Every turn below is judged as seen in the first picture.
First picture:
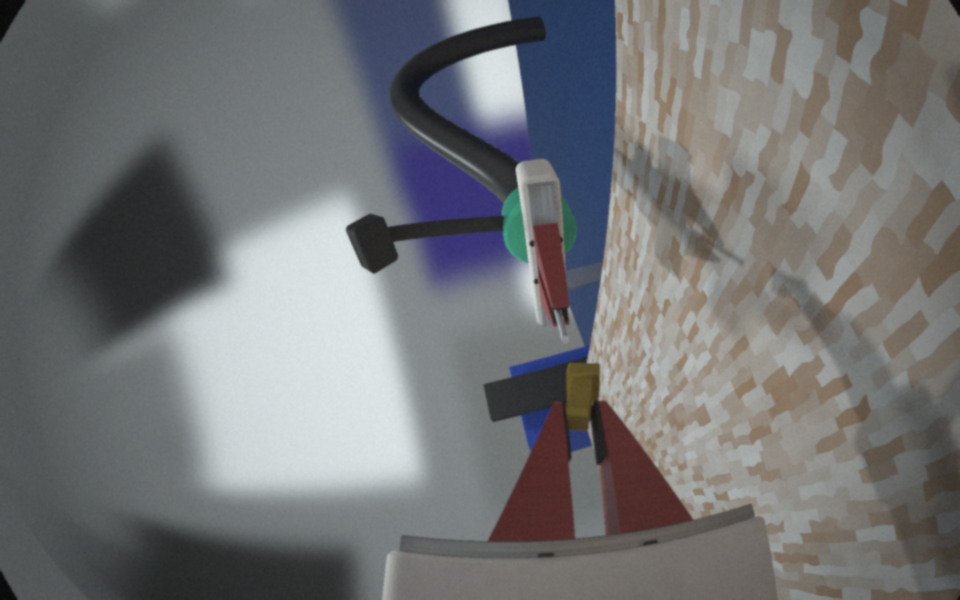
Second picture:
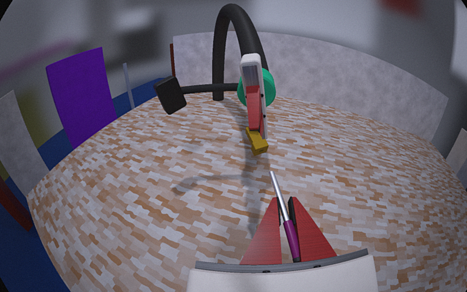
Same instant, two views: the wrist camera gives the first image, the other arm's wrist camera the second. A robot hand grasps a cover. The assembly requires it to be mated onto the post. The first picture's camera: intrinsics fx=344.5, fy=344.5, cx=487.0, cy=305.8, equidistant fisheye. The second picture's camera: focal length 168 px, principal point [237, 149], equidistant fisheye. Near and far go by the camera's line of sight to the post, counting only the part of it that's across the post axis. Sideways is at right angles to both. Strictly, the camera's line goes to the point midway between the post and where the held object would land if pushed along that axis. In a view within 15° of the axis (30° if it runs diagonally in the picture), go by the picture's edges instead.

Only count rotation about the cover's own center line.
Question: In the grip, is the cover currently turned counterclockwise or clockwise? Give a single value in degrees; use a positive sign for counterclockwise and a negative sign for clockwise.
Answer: 7
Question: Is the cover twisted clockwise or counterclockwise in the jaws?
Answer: counterclockwise
